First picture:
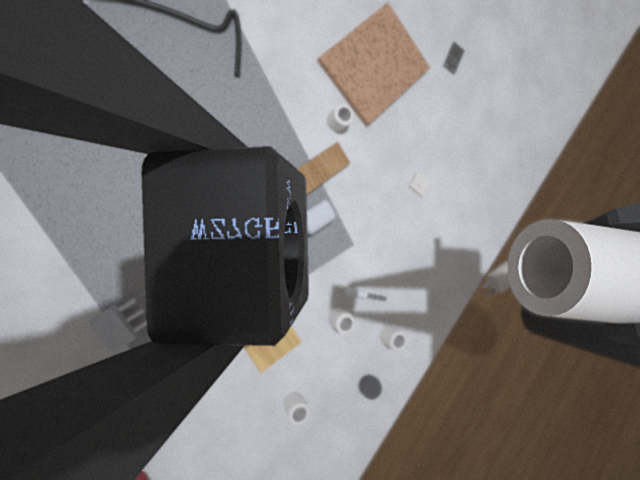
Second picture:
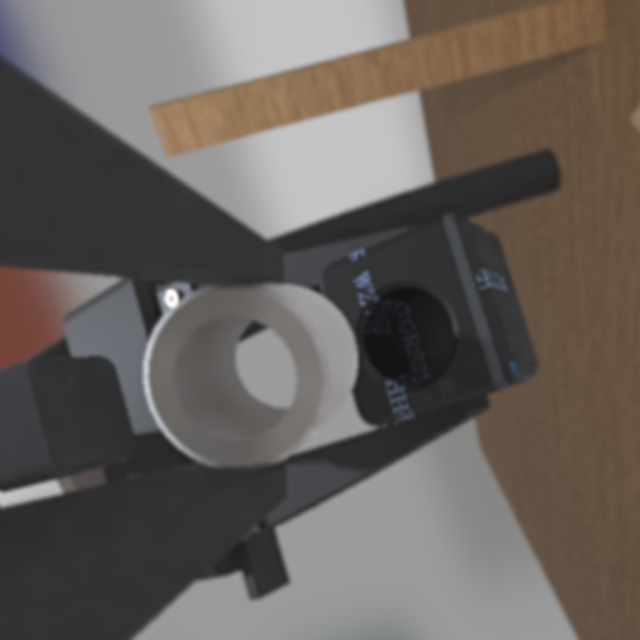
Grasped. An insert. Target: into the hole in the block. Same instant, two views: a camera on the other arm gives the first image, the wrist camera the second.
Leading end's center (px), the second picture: x=283, y=359
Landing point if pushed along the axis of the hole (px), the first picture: x=297, y=268
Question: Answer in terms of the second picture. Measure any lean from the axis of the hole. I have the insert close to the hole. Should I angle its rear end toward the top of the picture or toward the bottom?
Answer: Top
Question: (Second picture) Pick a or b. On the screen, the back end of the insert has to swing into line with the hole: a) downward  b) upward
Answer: b
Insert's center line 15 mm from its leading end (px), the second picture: x=257, y=369
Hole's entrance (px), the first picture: x=295, y=251
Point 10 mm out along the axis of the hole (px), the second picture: x=389, y=336
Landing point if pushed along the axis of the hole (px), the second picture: x=420, y=351
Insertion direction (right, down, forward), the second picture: [0.36, -0.05, 0.93]
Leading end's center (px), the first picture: x=543, y=266
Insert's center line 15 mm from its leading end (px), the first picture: x=594, y=273
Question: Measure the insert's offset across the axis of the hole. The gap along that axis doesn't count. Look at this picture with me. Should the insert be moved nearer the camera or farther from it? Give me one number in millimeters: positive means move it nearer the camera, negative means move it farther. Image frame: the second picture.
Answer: -3.9 mm
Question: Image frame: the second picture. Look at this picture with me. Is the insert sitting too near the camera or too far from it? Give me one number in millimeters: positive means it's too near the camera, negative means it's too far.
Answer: +3.9 mm
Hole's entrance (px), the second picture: x=405, y=336
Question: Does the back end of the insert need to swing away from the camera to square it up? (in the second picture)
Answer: Yes
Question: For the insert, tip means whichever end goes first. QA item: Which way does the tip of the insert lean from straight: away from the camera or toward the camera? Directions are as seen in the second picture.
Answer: The tip leans 18° away from the camera.
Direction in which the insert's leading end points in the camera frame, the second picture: [0.06, -0.12, 0.99]
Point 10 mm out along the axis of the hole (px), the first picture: x=333, y=251
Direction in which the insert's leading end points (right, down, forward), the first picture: [-0.98, -0.13, -0.15]
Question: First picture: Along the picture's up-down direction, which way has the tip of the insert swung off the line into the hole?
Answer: Upward
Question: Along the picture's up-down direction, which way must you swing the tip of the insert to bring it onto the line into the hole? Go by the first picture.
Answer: Downward
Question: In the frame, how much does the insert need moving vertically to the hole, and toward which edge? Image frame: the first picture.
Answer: 4.4 mm, toward the top edge
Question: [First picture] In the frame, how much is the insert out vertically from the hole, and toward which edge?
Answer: 4.4 mm, toward the bottom edge
